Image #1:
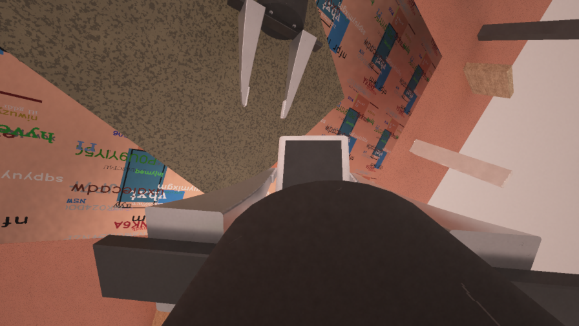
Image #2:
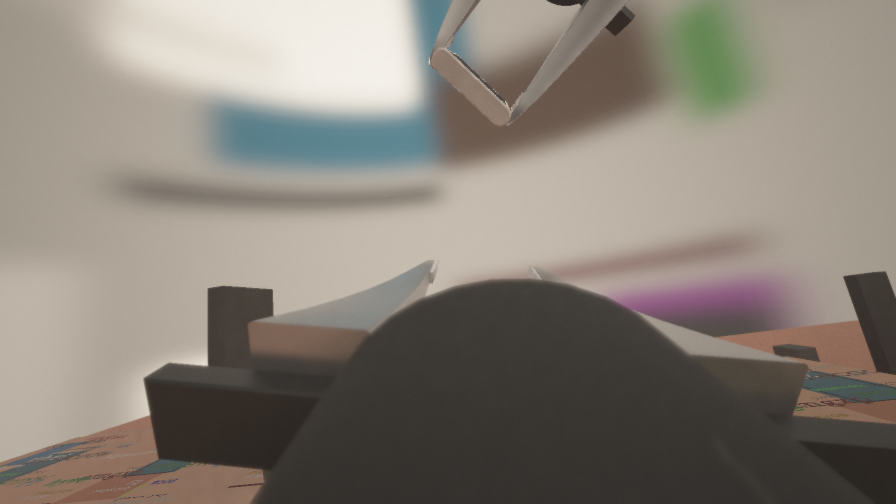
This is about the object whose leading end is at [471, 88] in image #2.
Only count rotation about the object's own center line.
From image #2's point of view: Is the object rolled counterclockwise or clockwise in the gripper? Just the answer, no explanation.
clockwise
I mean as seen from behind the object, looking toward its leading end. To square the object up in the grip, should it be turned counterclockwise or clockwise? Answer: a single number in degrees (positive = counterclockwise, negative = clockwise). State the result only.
-5
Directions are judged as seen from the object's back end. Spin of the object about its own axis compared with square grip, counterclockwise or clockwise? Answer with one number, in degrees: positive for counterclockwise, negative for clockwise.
+5
